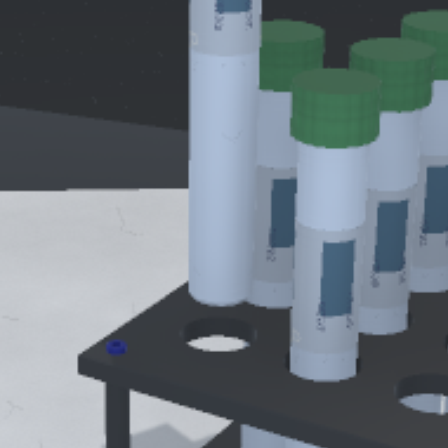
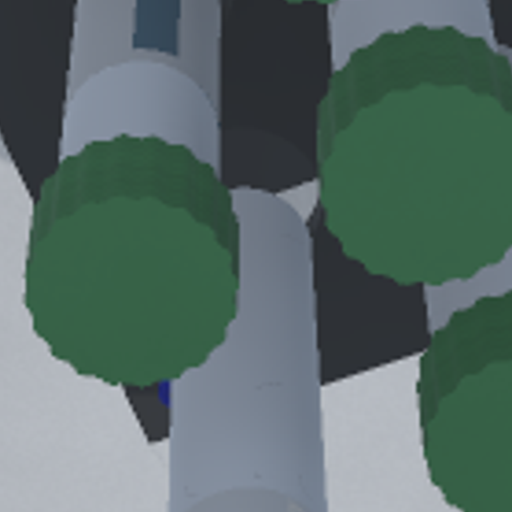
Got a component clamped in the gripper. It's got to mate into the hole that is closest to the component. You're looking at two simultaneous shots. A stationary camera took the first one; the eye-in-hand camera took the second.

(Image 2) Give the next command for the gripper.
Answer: It's lined up and straight, so push it straight in.
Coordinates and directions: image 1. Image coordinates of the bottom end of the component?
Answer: (220, 293)
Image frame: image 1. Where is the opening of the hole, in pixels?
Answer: (219, 333)
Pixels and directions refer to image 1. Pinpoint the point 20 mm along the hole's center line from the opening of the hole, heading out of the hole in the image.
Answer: (220, 241)
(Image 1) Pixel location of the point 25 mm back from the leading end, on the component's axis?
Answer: (222, 174)
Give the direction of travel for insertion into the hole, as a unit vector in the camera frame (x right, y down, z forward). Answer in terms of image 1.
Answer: [0.00, 0.89, 0.45]
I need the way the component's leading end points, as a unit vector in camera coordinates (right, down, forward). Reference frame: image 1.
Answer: [0.00, 0.89, 0.45]
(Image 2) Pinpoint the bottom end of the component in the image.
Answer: (242, 245)
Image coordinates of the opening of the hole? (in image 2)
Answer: (242, 202)
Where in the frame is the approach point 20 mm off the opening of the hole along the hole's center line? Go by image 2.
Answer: (243, 306)
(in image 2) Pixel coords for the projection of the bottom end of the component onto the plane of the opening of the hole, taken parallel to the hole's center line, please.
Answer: (242, 200)
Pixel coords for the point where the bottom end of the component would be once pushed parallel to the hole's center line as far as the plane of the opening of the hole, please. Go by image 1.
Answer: (219, 333)
